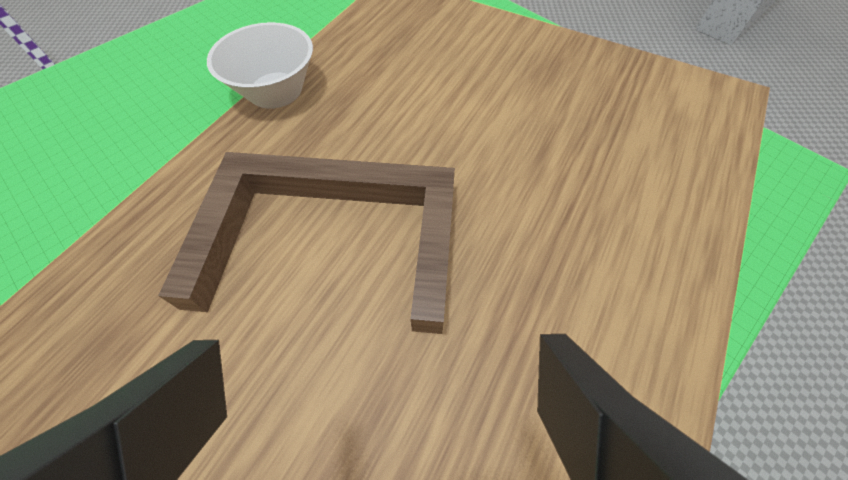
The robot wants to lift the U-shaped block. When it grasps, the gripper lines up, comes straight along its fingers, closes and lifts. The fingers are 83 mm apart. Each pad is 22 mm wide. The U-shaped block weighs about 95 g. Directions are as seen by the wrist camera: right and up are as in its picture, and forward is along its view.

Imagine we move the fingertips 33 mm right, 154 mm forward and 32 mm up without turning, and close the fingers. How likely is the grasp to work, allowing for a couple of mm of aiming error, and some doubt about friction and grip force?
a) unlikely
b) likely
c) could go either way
b

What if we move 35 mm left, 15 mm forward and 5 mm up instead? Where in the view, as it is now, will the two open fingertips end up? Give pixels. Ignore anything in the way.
(133, 345) and (408, 340)

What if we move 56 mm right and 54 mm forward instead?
(432, 331) and (639, 327)

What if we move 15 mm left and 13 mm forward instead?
(196, 363) and (475, 358)

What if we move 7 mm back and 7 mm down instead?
(209, 418) and (546, 412)
